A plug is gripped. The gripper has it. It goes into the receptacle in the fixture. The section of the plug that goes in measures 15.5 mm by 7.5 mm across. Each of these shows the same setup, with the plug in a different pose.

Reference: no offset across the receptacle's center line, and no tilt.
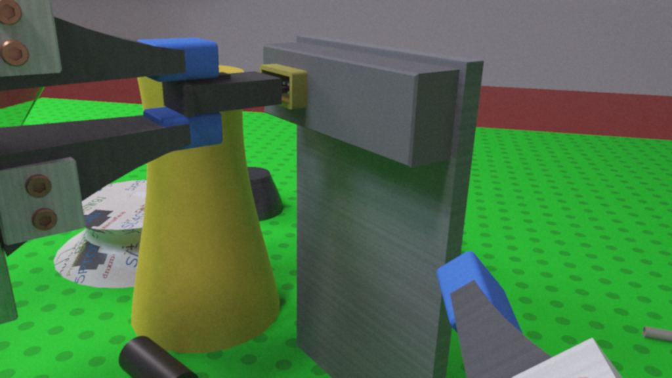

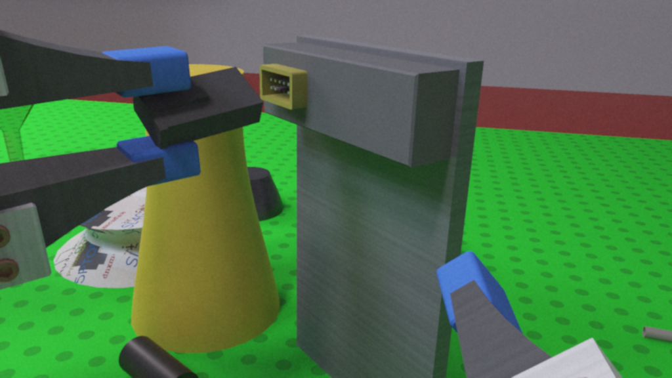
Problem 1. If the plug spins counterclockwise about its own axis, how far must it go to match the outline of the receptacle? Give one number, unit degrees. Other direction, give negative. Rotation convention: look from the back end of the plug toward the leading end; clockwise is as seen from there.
+30.3
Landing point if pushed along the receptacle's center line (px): [287, 90]
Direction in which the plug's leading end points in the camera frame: [0.80, -0.31, 0.51]

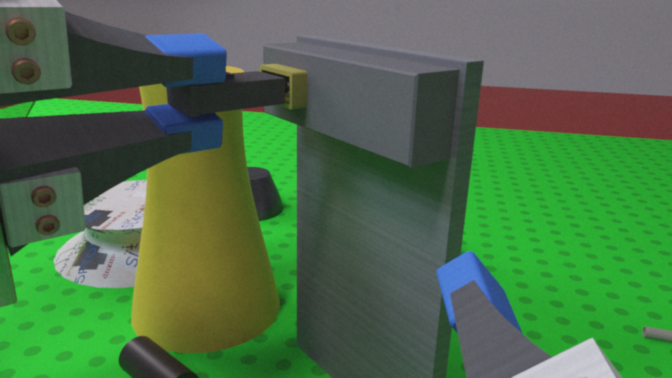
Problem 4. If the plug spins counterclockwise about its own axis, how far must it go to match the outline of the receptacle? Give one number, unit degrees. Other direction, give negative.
0.0
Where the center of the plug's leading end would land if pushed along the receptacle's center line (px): [275, 86]
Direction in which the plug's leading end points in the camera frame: [0.80, -0.20, 0.56]

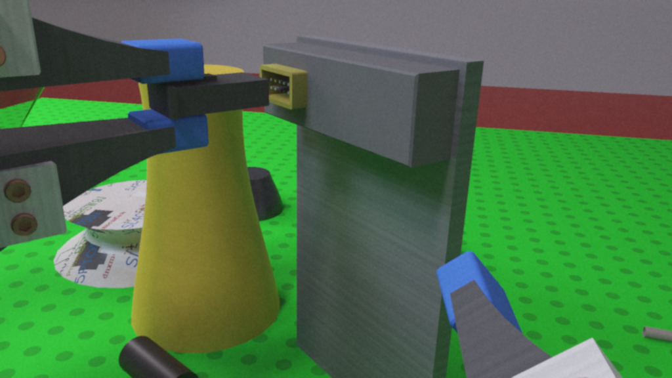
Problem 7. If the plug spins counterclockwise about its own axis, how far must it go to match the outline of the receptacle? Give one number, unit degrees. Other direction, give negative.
0.0
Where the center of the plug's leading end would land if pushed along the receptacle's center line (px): [275, 86]
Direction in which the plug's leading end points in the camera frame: [0.80, -0.20, 0.56]

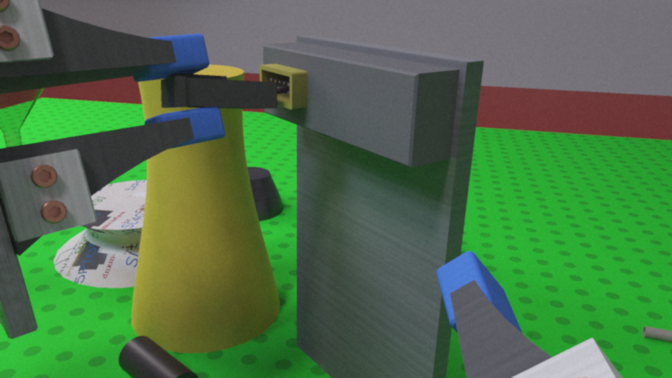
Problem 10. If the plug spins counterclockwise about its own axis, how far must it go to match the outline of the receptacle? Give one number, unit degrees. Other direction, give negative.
-11.6
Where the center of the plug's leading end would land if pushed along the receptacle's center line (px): [272, 95]
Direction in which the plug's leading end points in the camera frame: [0.85, -0.06, 0.52]

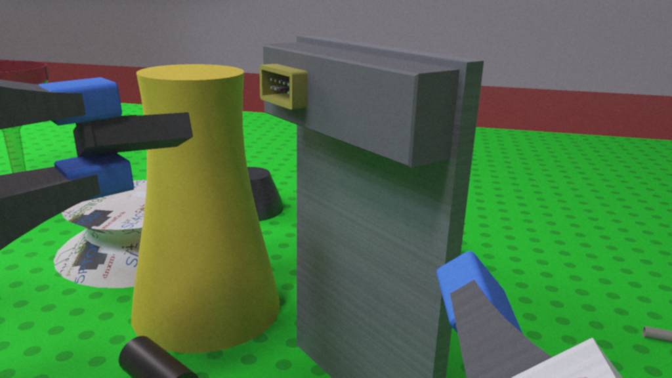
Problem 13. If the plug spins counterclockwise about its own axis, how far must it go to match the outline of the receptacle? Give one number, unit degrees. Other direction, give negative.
-24.5
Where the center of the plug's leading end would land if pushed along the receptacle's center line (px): [254, 120]
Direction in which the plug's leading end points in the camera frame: [0.83, -0.14, 0.55]

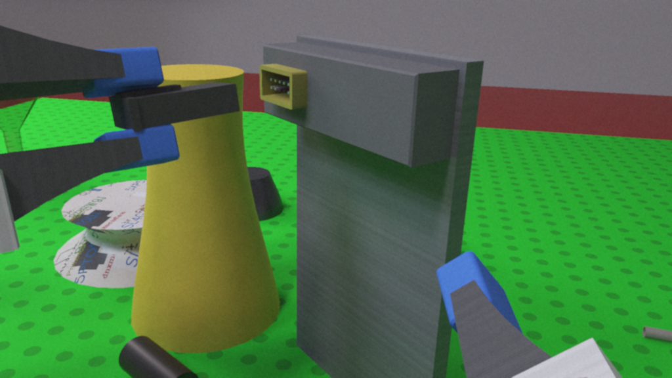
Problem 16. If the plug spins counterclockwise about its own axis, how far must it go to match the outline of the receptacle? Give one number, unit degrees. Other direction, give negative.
-7.6
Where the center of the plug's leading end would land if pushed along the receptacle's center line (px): [278, 90]
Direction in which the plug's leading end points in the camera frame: [0.80, -0.25, 0.55]
